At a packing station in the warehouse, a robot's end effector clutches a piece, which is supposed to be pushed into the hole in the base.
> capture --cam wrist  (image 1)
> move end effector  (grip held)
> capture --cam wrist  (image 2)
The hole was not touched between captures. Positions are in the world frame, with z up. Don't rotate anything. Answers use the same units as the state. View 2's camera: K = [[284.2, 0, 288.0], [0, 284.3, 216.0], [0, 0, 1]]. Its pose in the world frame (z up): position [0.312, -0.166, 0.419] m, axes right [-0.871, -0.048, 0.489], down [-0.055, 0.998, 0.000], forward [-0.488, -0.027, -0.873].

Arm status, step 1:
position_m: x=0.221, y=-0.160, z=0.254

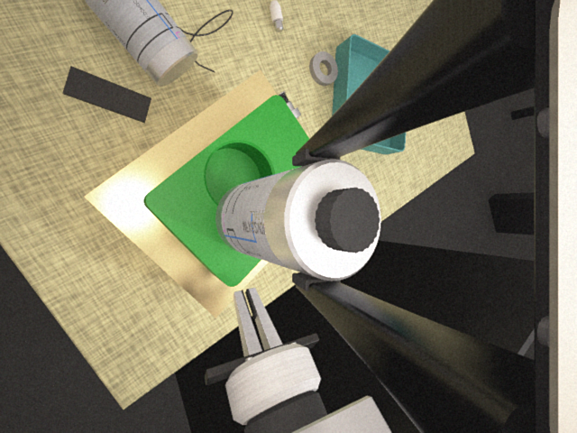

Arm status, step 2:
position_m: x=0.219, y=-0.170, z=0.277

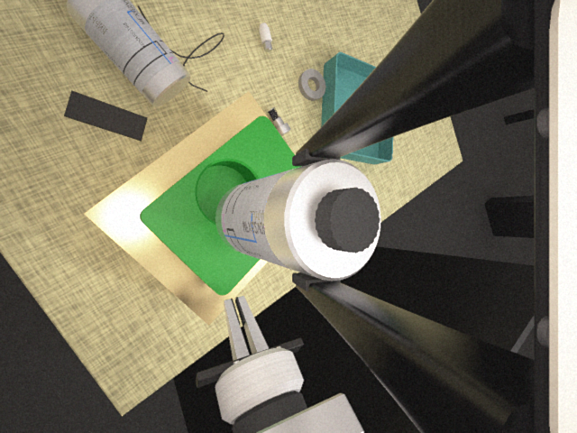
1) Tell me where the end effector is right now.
x=0.219, y=-0.170, z=0.277
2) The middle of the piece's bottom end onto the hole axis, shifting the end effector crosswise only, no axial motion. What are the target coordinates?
x=0.228, y=-0.194, z=0.277
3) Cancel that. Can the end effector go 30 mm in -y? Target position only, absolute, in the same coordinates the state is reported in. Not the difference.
x=0.219, y=-0.200, z=0.277
